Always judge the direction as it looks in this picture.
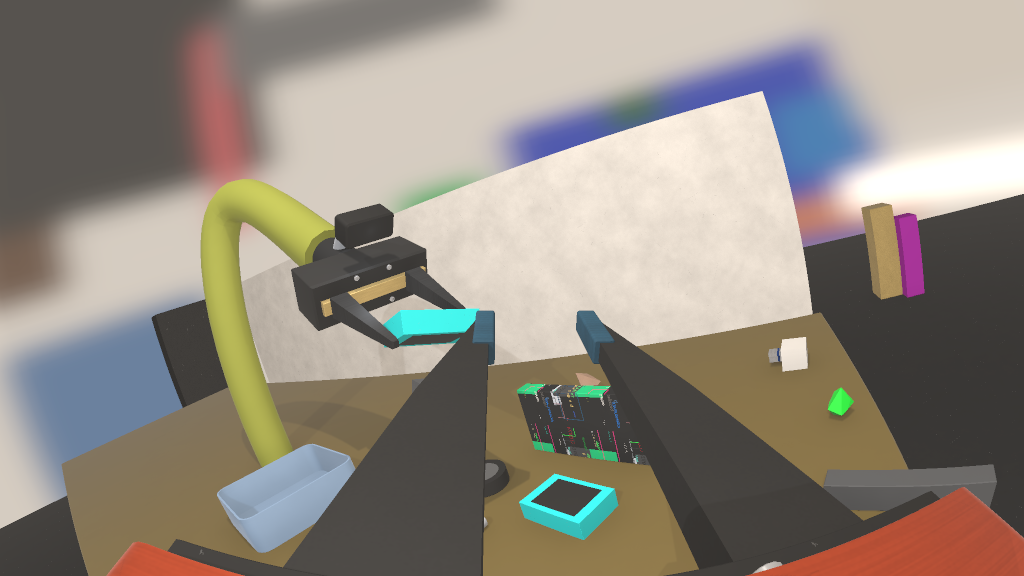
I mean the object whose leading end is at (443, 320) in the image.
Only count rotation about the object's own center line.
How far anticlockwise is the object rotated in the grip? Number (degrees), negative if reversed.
-19.3
